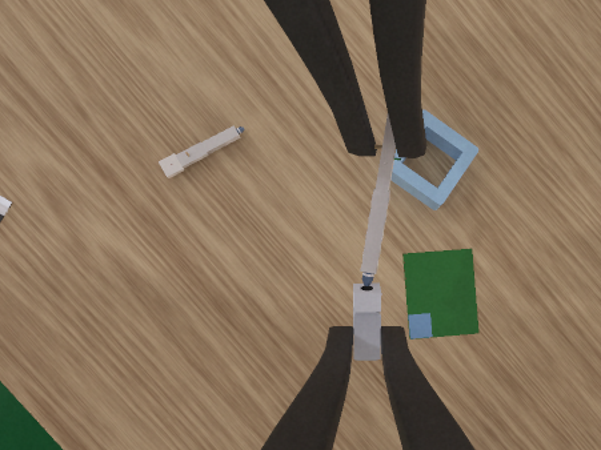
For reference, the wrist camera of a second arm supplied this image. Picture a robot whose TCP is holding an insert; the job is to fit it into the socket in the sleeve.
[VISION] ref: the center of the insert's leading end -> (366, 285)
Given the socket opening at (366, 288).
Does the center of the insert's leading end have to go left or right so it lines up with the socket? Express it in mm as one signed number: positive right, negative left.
0.1
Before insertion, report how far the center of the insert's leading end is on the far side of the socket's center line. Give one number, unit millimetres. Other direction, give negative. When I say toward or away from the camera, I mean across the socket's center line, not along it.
1.7
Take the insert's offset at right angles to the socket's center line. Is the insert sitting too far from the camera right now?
Yes
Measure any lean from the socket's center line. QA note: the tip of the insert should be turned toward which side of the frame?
Right
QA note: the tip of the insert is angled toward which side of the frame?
Left
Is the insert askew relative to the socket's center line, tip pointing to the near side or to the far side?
Near side
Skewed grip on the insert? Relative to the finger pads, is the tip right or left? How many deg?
7° left
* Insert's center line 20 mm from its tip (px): (377, 220)
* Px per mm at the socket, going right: 3.3
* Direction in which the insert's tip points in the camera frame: [-0.16, 0.92, 0.36]
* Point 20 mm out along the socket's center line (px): (367, 222)
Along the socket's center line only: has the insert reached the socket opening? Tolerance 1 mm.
Yes
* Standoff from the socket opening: 0.3 mm
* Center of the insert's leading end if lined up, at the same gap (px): (366, 287)
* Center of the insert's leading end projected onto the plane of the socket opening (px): (366, 286)
